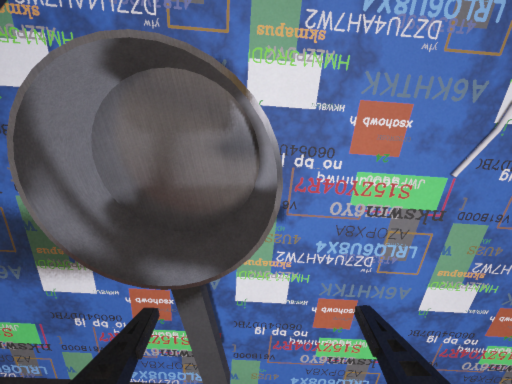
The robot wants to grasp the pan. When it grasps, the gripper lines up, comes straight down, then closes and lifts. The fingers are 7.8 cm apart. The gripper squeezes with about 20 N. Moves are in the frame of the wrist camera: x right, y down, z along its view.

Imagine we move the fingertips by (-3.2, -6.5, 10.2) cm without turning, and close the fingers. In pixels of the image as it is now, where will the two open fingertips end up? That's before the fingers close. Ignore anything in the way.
(167, 170) and (265, 169)

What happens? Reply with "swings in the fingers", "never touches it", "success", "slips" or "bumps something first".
bumps something first
